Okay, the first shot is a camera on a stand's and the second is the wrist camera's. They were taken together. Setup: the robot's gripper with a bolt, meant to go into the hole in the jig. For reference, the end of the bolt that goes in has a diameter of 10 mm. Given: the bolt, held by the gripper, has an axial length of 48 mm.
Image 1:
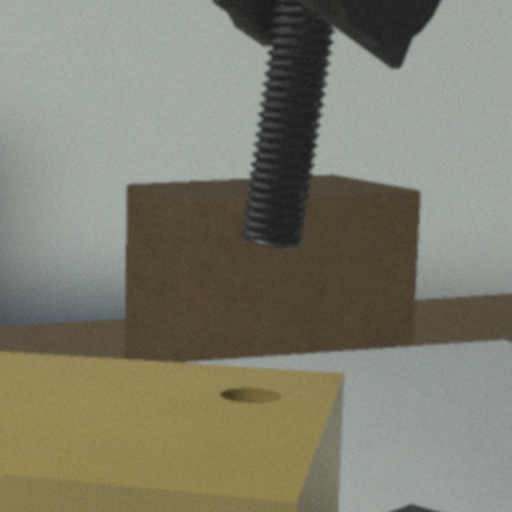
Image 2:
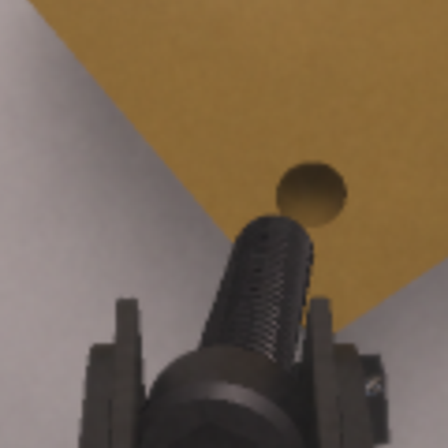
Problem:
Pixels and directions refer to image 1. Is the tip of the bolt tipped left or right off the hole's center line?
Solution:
left
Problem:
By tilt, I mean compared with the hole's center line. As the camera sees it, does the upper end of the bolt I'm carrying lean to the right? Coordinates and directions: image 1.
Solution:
Yes
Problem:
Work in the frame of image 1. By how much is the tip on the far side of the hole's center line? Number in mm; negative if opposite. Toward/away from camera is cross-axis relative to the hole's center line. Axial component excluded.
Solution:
-7.4
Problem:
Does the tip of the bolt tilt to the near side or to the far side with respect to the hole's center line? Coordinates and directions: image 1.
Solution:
far side
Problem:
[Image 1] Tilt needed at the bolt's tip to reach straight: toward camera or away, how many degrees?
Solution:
Toward, 7°
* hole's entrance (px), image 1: (250, 395)
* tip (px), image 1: (271, 240)
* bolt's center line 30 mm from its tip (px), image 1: (299, 52)
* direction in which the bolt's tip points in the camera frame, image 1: [-0.05, 0.94, 0.35]
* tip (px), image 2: (274, 250)
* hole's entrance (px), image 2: (311, 195)
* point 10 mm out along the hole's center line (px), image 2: (317, 221)
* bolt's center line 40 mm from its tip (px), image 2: (228, 419)
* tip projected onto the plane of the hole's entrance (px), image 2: (263, 173)
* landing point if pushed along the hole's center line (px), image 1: (265, 407)
